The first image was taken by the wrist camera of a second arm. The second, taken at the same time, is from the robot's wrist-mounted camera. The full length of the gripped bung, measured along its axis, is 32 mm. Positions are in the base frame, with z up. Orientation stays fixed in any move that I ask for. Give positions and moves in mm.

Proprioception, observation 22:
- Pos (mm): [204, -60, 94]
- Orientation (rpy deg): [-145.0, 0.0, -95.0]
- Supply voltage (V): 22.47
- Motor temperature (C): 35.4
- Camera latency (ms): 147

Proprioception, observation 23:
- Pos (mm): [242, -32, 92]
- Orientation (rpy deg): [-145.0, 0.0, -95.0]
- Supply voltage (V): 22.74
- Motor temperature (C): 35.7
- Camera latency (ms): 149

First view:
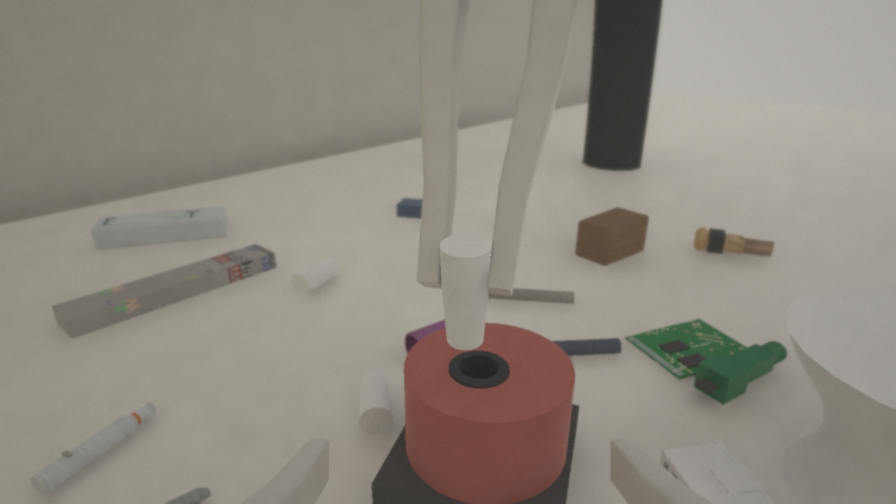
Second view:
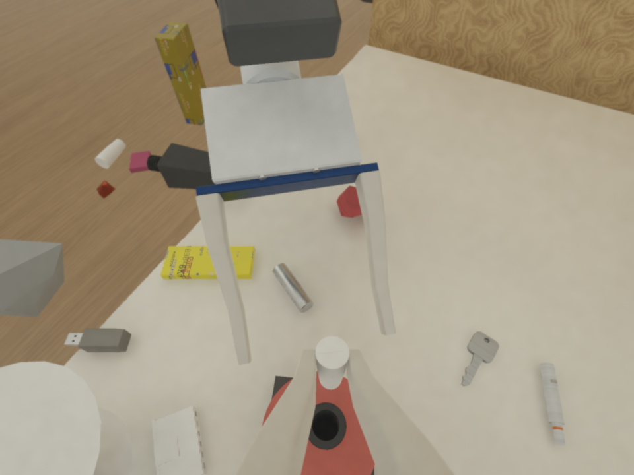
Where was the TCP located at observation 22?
[204, -60, 94]
